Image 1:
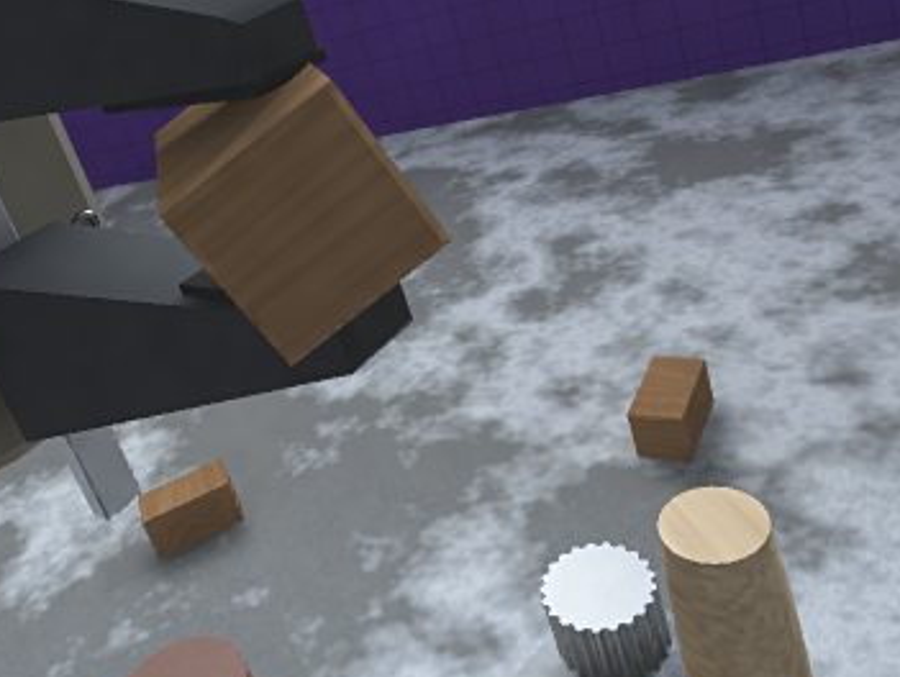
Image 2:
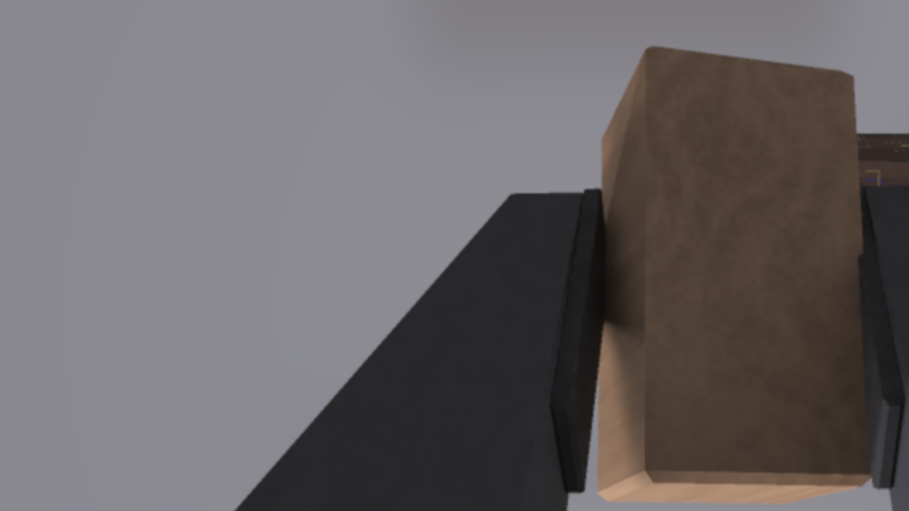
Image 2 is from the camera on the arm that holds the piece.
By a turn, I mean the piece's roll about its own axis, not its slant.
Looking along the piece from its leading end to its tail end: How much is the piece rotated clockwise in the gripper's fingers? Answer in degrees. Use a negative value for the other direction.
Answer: -18

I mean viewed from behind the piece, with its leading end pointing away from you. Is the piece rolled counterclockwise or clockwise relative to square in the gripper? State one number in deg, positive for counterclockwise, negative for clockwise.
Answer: -18

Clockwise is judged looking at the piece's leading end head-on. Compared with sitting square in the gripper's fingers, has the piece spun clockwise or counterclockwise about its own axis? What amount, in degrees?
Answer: Counterclockwise, 18°

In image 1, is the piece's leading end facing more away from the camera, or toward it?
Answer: Toward

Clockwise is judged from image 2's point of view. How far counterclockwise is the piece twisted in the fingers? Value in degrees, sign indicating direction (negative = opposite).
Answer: -18
